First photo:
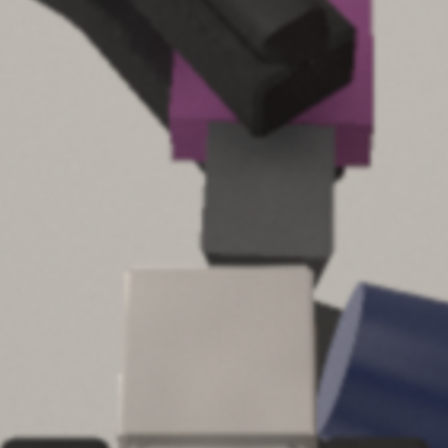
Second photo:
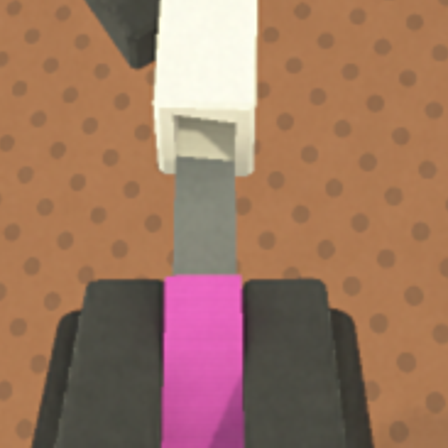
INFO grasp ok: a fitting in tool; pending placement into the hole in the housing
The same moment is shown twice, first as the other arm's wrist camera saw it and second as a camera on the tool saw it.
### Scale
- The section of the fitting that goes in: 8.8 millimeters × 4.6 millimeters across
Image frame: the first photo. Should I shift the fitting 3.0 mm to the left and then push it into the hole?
No. Swing the fitting's tail end 2° to the left, pivoting on its leading end. Then make that move, and slide it straight in.
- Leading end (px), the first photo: [266, 272]
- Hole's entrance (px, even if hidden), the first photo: [220, 292]
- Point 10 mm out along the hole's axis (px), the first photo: [223, 161]
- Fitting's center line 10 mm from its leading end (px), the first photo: [271, 146]
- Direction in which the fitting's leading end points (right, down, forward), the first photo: [-0.04, 0.72, -0.69]
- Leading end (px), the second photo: [206, 177]
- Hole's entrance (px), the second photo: [204, 142]
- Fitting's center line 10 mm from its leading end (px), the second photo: [206, 305]
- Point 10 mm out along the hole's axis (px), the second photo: [199, 267]
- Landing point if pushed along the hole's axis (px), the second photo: [207, 160]
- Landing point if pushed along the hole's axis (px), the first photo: [266, 293]
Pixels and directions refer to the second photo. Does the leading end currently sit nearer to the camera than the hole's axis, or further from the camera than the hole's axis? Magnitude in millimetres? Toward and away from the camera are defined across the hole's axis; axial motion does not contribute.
Further, 3.0 mm
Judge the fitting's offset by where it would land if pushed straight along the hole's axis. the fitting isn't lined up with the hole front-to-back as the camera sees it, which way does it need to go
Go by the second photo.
forward, toward the camera
